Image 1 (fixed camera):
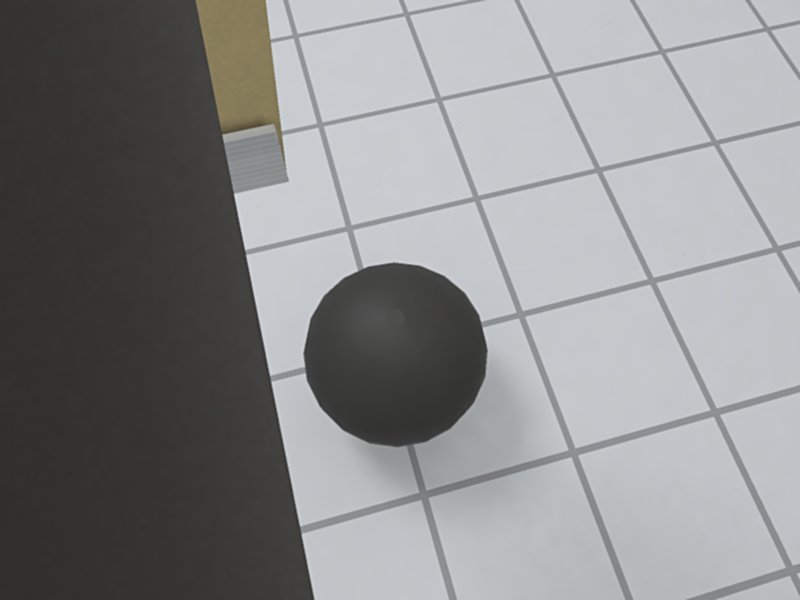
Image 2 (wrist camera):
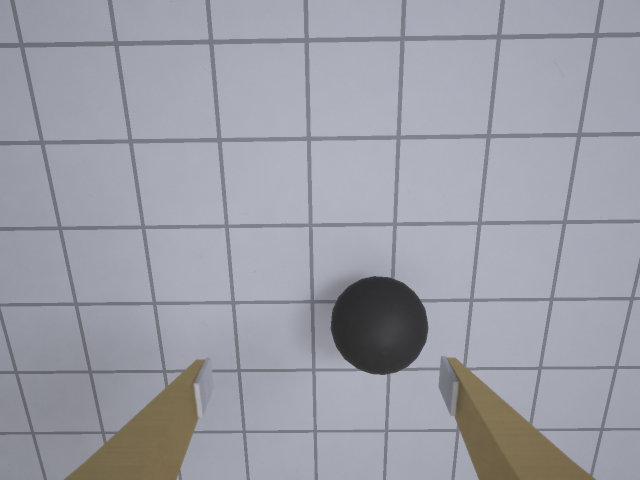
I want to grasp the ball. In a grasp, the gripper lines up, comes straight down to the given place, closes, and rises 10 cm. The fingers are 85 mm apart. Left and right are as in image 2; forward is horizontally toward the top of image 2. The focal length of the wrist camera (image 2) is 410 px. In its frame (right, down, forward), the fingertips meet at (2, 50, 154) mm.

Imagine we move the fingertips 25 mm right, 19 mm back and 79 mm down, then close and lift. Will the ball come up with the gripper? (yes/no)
yes

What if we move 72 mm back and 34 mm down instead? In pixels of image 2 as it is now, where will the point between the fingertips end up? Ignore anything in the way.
(324, 453)

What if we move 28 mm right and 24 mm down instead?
(390, 338)

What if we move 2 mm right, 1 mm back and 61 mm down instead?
(329, 302)

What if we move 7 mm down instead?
(325, 360)

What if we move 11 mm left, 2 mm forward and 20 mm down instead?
(298, 339)

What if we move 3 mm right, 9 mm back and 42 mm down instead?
(331, 334)

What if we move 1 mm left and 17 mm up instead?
(323, 403)

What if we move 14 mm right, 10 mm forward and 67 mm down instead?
(351, 278)
